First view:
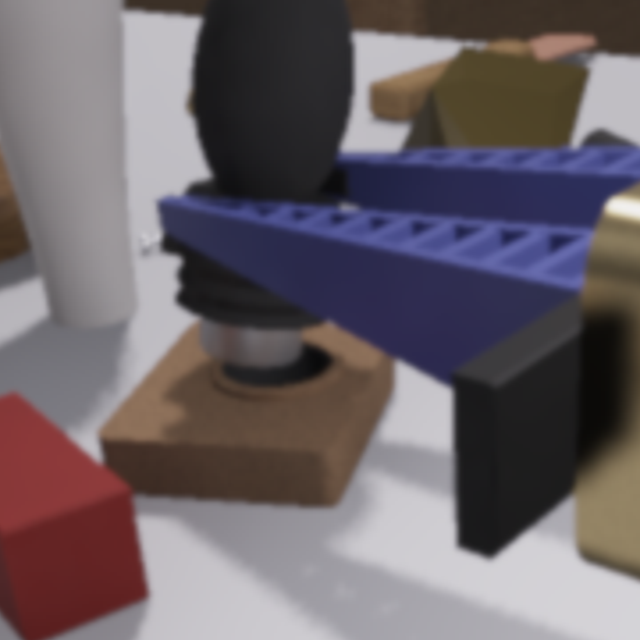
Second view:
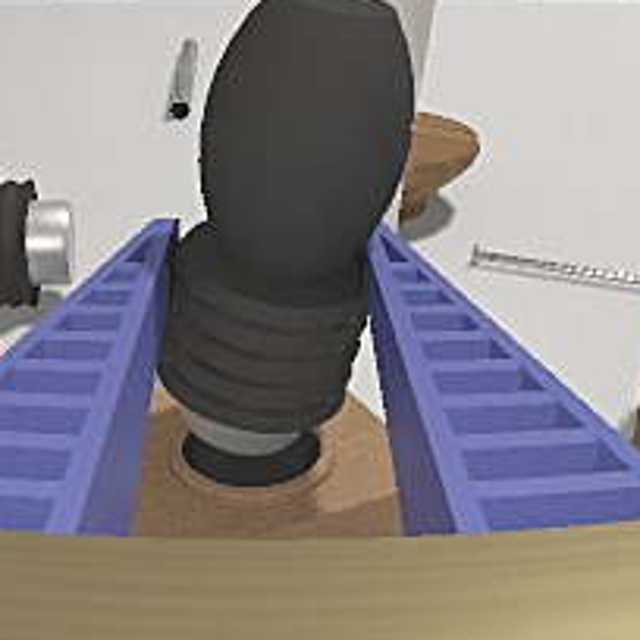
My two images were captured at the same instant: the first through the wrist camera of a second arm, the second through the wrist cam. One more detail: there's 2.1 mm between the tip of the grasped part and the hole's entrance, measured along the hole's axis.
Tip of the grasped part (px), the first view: [249, 350]
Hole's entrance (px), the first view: [277, 363]
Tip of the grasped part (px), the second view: [241, 417]

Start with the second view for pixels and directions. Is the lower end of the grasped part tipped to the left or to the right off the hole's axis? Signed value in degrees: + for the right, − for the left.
-11

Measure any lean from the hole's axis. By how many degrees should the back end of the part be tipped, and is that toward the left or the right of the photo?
11°, toward the left.
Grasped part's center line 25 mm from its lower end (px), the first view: [261, 222]
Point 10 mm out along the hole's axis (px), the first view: [272, 315]
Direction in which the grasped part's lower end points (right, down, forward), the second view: [-0.19, 0.92, 0.33]

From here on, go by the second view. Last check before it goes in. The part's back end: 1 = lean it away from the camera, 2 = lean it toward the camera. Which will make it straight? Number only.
1

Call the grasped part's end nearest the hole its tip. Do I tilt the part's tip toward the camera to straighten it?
Yes.
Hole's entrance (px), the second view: [251, 446]
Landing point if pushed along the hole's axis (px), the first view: [250, 360]
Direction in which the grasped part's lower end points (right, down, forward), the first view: [-0.13, 0.89, 0.44]

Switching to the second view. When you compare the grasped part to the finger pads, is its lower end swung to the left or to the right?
Left

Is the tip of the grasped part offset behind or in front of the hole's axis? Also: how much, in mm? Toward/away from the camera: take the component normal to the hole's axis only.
Behind, 5.5 mm

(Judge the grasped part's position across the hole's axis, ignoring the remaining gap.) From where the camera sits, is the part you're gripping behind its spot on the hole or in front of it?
Behind
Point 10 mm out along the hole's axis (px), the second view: [251, 393]
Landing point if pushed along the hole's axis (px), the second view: [241, 428]
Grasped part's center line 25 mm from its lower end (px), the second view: [271, 287]
